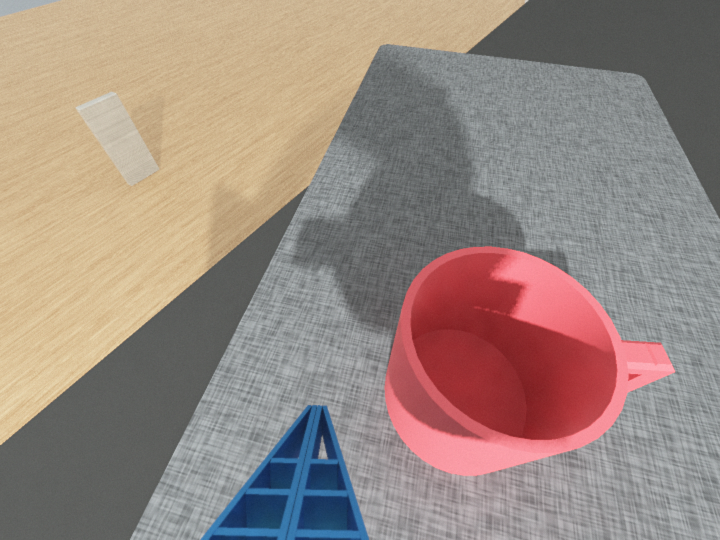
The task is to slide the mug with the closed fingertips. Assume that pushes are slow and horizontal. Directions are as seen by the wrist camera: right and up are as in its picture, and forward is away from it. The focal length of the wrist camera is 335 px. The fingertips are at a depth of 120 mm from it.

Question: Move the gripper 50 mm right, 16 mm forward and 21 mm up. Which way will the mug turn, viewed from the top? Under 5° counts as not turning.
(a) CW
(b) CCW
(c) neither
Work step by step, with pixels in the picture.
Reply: The push goes from (317, 420) to (445, 350).
In the picture, it goes mostly right.
The center of mass is at (485, 373). Projected to the push's height, it's at (507, 350).
The push's line passes above the center of mass.
Pushing right, above the center of mass, turns it clockwise.
Answer: a
